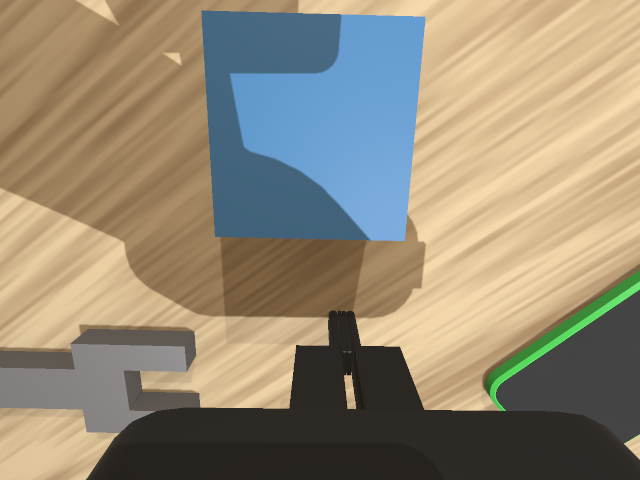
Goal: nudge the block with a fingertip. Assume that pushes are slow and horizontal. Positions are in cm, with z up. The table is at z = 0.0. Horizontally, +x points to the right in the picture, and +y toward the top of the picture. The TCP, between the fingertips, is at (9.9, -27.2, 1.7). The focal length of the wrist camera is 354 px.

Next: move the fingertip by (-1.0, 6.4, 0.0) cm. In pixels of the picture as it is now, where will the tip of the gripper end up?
(316, 159)

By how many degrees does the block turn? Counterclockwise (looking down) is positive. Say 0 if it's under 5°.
0
